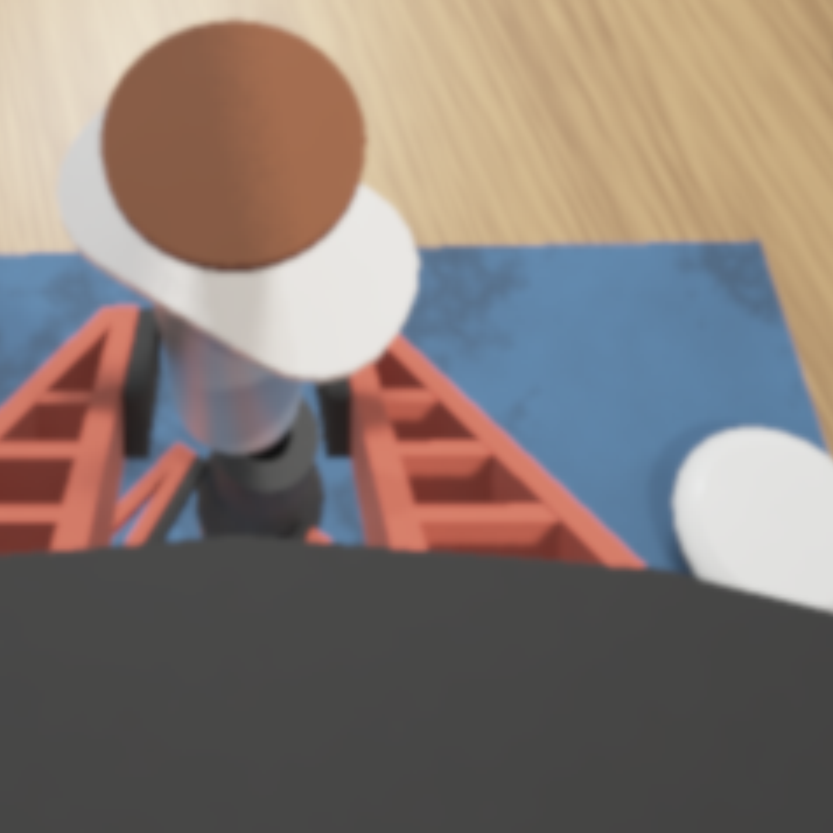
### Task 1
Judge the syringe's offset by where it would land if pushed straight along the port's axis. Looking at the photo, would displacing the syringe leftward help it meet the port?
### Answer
No
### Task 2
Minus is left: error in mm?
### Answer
-3.2 mm
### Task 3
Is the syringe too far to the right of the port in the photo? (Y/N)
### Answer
N
